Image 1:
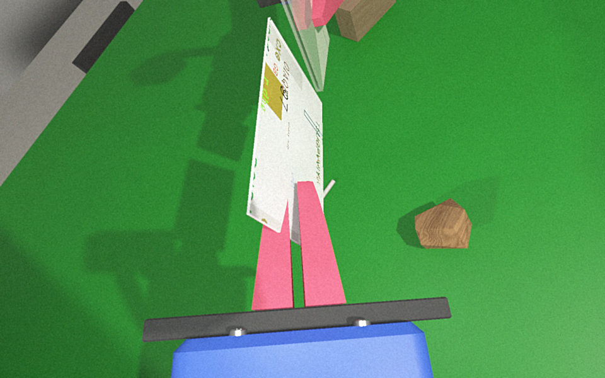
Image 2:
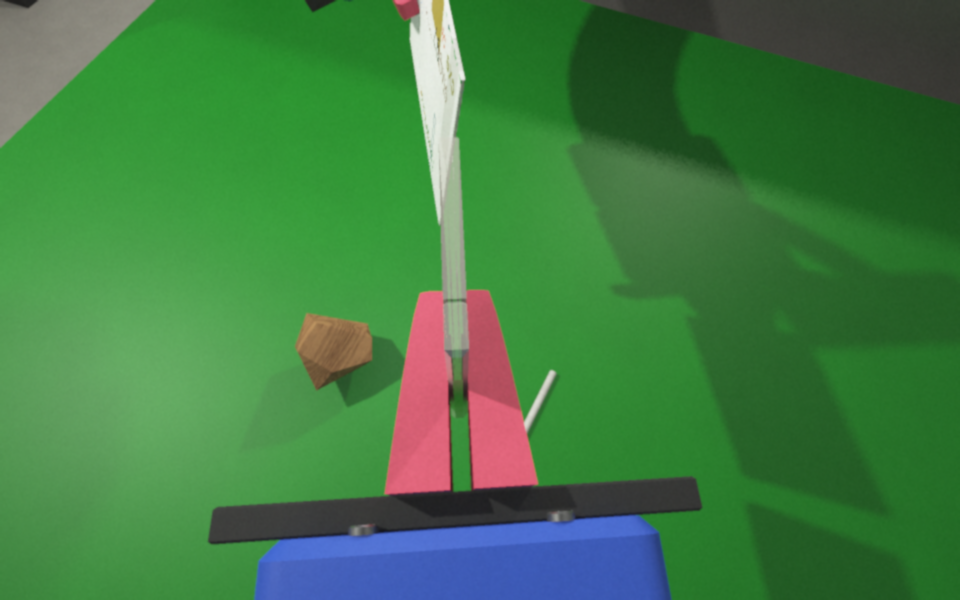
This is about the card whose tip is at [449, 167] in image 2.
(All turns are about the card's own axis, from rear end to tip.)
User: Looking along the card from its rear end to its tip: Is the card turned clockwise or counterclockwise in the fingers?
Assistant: Counterclockwise
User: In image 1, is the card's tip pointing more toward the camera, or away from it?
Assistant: Away
